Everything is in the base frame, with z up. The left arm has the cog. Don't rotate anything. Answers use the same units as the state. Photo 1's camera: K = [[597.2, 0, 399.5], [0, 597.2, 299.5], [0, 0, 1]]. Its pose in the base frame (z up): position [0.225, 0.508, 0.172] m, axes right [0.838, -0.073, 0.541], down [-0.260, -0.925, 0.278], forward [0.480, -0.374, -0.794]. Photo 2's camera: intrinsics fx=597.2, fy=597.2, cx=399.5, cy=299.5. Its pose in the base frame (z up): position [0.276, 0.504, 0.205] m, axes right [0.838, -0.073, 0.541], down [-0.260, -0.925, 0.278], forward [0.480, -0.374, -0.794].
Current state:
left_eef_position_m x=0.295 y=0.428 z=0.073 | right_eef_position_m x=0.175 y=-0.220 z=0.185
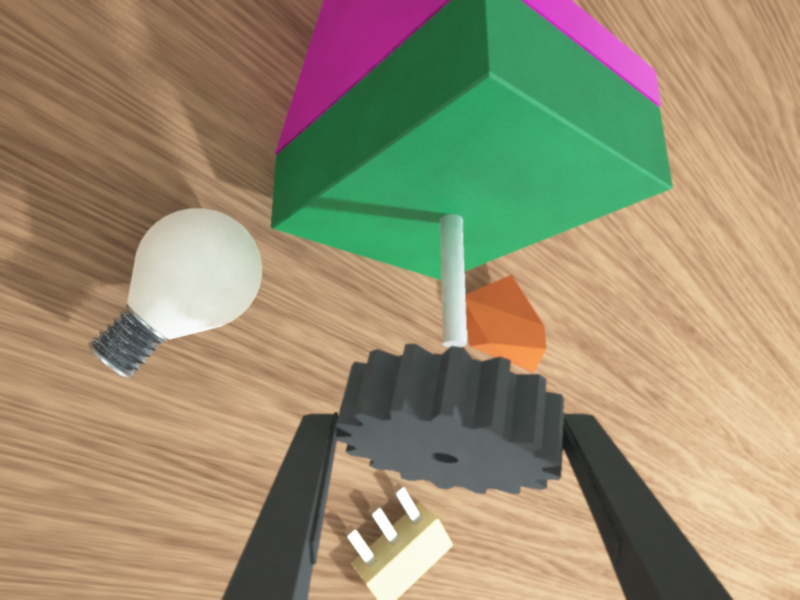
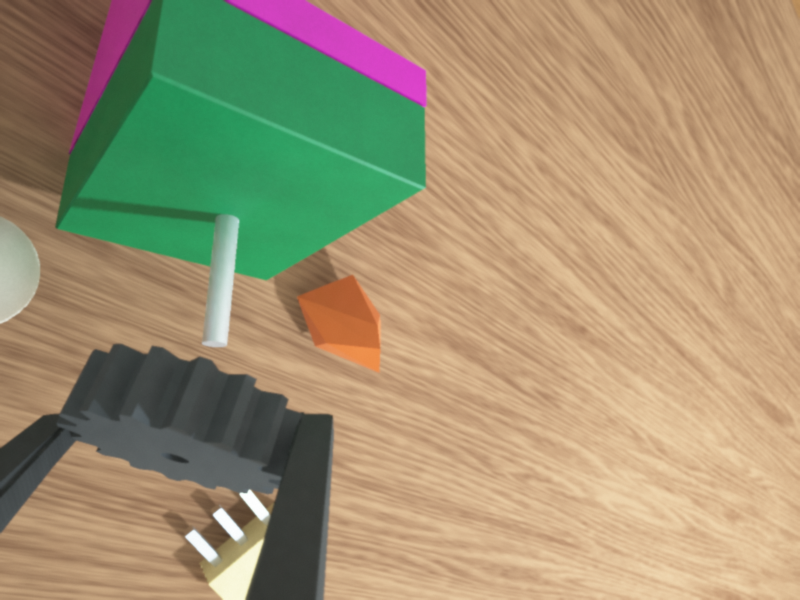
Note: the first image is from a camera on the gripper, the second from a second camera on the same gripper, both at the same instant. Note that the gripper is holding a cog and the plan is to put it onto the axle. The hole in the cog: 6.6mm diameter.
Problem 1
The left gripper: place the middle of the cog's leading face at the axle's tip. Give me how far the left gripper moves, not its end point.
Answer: x=0.008 y=0.008 z=-0.010

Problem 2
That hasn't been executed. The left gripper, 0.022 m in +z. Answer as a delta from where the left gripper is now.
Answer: x=0.000 y=0.000 z=0.022
